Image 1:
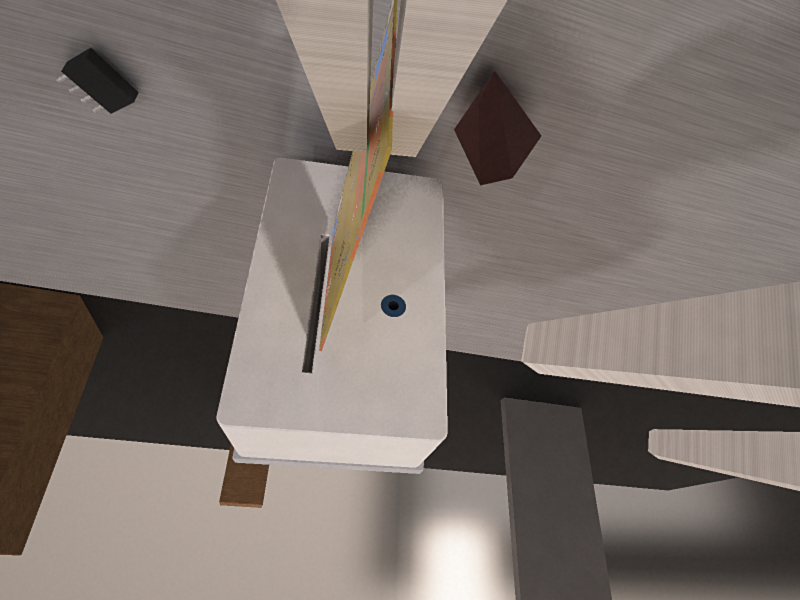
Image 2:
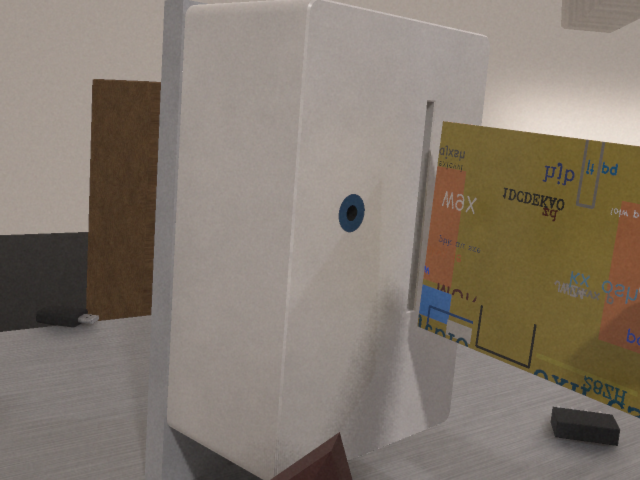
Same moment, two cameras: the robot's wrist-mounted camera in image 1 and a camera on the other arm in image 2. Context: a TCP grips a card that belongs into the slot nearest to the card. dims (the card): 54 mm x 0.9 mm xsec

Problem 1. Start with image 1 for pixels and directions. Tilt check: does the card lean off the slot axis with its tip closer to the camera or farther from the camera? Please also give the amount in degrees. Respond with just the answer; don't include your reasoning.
1° closer
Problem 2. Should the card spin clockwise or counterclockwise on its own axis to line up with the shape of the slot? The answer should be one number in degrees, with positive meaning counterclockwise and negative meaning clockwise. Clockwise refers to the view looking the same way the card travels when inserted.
0
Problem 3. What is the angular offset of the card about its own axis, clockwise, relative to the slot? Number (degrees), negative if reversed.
0
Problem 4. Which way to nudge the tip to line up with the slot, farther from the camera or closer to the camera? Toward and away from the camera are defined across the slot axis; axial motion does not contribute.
closer
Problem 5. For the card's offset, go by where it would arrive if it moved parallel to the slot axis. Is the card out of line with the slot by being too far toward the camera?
No
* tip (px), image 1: (328, 281)
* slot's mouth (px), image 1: (316, 297)
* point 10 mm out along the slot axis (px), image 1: (317, 283)
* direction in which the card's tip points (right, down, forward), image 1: [-0.28, 0.50, 0.82]
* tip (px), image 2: (430, 226)
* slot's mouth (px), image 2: (421, 208)
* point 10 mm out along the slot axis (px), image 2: (452, 214)
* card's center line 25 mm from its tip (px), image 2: (507, 247)
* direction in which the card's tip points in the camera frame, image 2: [-0.62, -0.21, 0.76]
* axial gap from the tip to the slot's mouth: 6 mm
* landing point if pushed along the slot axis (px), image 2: (411, 222)
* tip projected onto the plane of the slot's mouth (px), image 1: (328, 290)
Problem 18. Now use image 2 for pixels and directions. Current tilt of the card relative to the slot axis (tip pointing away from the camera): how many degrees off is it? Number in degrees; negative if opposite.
7
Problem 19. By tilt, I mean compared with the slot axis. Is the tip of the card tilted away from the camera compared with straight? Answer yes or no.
yes
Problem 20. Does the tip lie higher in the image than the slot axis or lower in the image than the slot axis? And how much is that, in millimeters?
4 mm lower
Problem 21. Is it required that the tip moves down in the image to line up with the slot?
no
